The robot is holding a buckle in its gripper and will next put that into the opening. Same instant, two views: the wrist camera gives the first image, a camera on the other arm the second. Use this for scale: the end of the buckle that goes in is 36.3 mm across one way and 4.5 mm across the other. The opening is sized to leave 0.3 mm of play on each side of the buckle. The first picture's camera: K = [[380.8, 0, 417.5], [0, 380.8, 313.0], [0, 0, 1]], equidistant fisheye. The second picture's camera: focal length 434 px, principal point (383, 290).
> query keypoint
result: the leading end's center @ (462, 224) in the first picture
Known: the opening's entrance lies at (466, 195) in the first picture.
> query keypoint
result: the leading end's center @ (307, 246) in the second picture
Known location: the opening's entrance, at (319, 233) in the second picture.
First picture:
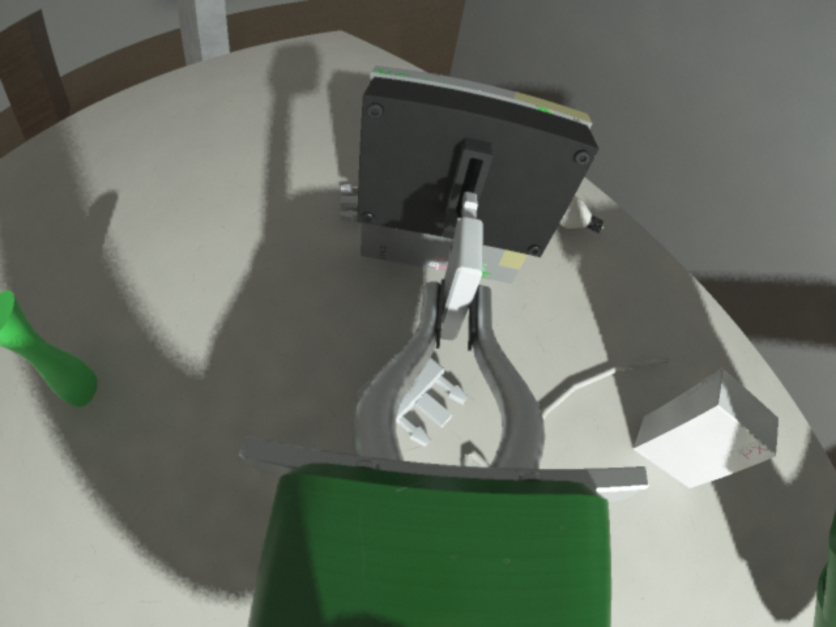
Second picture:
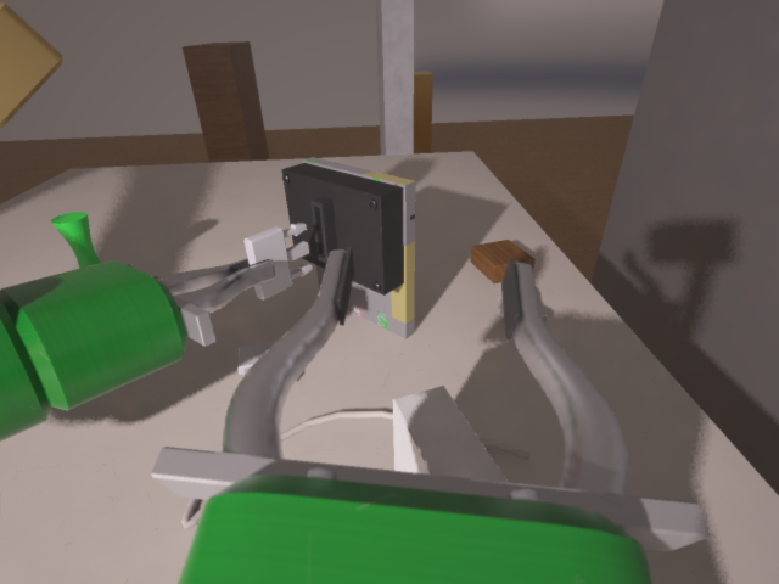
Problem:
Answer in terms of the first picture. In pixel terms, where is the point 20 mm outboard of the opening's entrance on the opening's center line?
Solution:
(464, 228)

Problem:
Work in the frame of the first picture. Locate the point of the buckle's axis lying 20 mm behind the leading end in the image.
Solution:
(459, 262)

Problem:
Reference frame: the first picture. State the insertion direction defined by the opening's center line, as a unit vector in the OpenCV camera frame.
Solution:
[0.12, -0.82, 0.56]

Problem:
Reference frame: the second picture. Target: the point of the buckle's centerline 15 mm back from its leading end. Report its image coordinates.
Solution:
(288, 255)

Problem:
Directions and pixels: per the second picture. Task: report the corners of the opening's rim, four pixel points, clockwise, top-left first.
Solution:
(313, 205), (319, 207), (325, 258), (320, 256)

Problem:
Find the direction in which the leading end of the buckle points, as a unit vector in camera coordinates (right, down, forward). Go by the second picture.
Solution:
[0.66, -0.41, 0.62]

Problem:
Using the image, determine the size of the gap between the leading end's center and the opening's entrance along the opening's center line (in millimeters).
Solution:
12

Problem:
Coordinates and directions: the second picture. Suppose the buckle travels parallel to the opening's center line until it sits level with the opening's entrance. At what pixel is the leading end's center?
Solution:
(320, 240)

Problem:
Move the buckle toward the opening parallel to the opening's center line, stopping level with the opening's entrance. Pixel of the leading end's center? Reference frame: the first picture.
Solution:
(463, 206)

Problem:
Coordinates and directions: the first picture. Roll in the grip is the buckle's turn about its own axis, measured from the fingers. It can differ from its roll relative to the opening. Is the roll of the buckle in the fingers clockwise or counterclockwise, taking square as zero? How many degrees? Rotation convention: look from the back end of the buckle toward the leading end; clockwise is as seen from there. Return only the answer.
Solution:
7° clockwise

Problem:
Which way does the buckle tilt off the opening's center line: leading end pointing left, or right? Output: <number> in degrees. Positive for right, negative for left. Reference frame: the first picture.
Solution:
0

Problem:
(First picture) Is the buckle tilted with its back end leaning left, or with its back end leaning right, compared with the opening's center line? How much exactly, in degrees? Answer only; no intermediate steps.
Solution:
0°

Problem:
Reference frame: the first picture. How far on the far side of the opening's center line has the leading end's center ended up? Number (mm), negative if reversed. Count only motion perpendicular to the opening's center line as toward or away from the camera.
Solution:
6

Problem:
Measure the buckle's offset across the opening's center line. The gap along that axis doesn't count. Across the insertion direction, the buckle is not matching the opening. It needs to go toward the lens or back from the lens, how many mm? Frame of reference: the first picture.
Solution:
Toward the lens, 6 mm.
